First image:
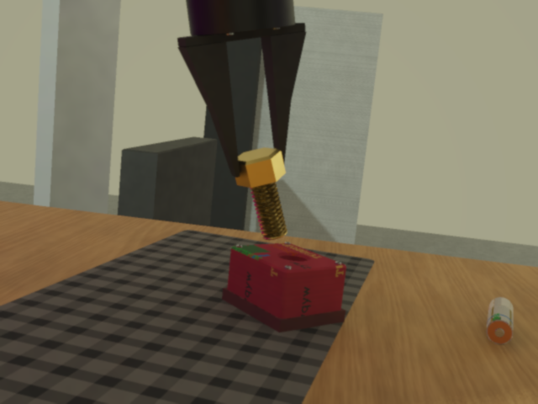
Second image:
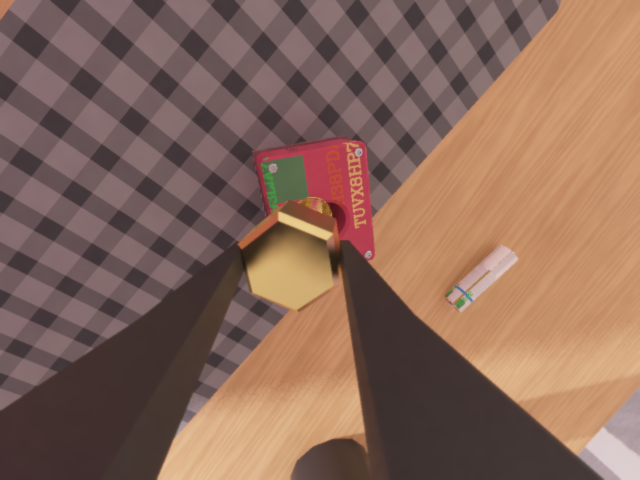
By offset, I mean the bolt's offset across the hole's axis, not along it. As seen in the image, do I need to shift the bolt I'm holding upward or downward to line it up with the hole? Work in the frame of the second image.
downward
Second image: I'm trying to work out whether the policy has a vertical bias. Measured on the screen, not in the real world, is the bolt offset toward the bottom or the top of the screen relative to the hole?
Top
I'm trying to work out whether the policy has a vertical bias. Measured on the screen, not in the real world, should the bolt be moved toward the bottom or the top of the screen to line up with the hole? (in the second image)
Bottom
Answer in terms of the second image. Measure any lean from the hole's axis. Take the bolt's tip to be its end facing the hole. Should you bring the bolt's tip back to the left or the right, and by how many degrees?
The left, 21°
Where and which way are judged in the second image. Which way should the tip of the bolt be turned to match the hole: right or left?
Left
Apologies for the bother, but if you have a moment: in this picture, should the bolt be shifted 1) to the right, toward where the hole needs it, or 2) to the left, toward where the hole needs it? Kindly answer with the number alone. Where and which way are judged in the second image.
1
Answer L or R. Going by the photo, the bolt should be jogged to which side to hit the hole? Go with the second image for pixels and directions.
R
